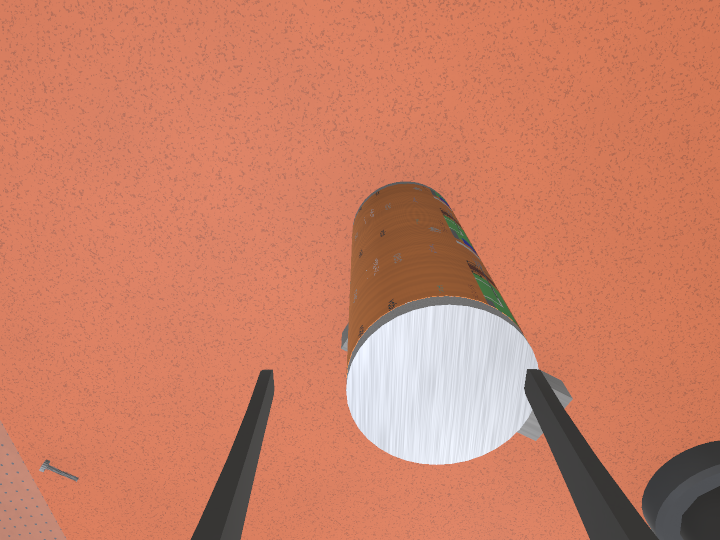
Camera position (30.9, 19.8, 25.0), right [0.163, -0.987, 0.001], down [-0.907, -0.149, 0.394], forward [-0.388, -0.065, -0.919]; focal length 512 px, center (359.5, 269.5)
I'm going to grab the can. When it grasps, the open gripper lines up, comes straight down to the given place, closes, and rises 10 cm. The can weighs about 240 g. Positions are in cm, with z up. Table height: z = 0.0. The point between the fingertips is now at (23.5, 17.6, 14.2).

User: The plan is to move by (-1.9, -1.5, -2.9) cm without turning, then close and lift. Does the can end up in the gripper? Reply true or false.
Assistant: true
